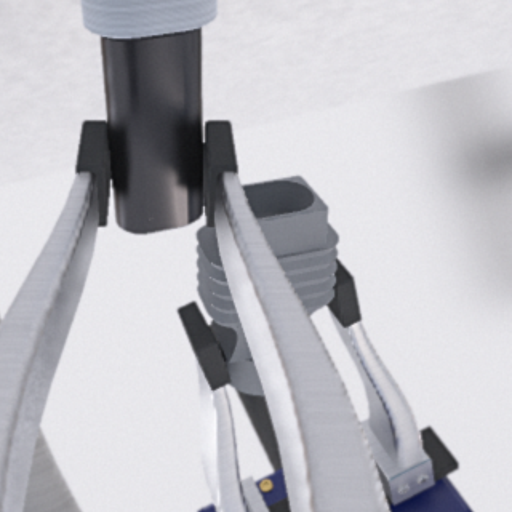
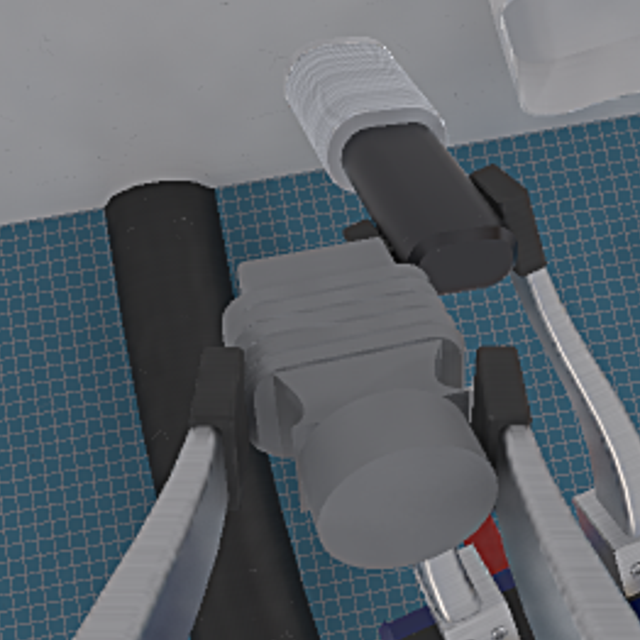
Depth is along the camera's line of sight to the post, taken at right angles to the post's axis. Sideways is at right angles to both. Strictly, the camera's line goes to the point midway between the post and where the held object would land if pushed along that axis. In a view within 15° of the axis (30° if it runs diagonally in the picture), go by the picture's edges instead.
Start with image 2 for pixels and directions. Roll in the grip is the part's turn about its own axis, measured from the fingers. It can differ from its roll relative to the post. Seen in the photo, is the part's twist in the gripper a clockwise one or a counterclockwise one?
It's a counterclockwise twist.

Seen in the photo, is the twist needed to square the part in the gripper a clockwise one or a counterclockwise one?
It's a clockwise twist.

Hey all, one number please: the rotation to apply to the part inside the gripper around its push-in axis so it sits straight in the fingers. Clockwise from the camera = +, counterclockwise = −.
3°

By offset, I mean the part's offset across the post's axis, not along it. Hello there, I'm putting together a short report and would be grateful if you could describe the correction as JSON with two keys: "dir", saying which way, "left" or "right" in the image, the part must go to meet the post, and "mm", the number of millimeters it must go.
{"dir": "right", "mm": 27.3}

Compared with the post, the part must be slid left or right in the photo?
Right

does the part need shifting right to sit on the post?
yes

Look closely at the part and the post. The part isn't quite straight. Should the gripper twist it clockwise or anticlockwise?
clockwise

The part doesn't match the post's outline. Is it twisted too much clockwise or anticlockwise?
anticlockwise
